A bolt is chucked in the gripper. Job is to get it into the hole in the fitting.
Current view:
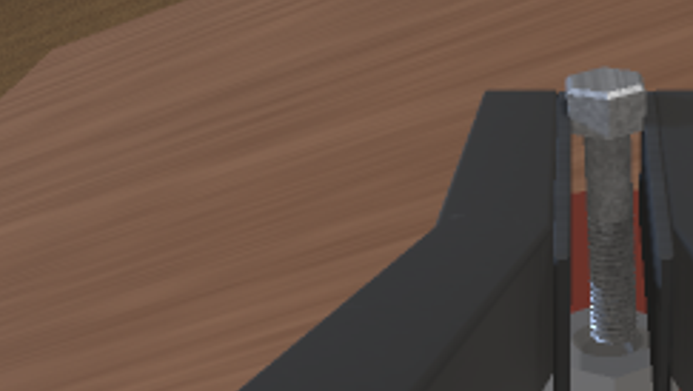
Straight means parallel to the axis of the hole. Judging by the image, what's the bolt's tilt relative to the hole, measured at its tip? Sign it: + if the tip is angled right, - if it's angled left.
2°
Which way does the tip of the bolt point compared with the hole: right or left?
Right
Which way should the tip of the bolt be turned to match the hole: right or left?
Left
